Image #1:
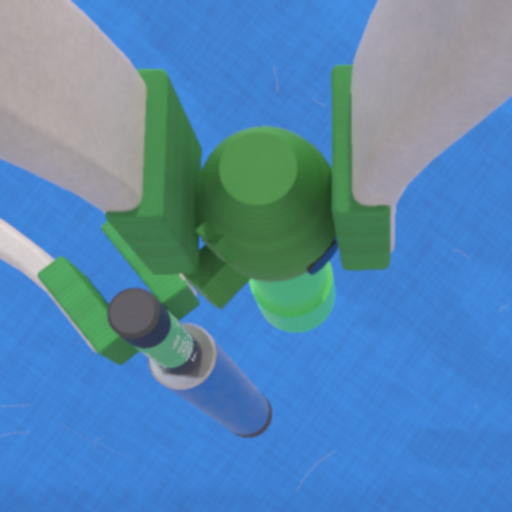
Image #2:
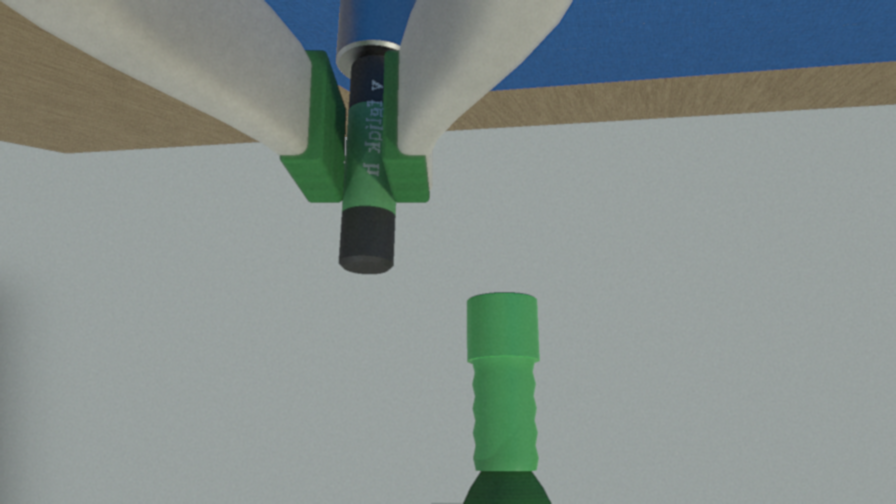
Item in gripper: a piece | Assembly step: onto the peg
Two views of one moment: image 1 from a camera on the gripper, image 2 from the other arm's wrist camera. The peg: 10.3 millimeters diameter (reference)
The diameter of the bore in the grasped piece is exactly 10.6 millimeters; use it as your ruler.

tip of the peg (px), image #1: (132, 311)
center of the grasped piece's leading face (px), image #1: (296, 295)
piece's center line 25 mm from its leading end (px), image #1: (284, 256)
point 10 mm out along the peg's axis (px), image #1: (117, 298)
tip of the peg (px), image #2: (366, 268)
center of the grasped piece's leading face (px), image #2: (501, 300)
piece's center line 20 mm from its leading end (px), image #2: (504, 396)
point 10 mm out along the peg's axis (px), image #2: (363, 320)
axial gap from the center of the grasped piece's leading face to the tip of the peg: 1.3 mm
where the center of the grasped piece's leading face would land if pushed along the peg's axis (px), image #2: (501, 294)
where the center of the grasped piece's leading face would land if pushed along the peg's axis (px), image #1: (297, 297)
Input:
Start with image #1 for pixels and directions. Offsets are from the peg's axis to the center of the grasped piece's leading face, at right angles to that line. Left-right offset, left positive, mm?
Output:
-32.1 mm
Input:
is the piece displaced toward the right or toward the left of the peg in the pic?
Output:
toward the right
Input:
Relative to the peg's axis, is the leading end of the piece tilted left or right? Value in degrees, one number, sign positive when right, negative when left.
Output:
-1
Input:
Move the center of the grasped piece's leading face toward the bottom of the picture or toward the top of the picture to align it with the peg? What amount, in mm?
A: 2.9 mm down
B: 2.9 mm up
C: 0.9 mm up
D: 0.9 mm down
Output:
A
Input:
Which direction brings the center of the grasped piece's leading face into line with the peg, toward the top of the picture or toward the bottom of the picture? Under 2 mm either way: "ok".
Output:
down
